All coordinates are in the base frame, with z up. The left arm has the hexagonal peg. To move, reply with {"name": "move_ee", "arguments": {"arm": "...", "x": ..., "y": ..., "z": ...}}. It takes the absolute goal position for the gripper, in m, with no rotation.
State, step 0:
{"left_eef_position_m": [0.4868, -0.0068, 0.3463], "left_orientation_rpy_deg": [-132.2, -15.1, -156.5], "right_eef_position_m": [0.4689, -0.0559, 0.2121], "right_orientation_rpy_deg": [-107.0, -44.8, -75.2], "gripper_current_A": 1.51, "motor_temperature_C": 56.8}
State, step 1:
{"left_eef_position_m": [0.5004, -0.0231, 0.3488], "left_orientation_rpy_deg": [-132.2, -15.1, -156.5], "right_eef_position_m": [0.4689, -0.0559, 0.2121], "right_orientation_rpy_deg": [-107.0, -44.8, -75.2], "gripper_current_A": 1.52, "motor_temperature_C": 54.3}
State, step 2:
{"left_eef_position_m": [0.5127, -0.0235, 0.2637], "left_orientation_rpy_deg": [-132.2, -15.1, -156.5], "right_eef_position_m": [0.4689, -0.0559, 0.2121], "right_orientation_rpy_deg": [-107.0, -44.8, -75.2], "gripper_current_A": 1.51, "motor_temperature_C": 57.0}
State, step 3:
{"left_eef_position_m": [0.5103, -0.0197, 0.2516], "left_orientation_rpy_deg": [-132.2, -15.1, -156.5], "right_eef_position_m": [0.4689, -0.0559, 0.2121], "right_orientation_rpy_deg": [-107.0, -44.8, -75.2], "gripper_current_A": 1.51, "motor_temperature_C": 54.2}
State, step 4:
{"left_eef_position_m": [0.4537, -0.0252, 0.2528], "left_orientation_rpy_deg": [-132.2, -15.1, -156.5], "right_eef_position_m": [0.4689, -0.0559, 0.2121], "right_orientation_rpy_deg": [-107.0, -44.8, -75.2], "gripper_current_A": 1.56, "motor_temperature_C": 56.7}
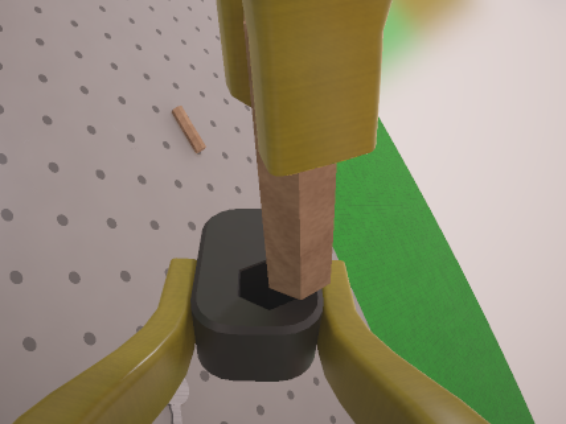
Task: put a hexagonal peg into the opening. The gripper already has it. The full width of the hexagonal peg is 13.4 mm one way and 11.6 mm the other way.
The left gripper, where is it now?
[0.4537, -0.0252, 0.2528]

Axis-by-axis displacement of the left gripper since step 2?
[-0.0590, -0.0017, -0.0109]
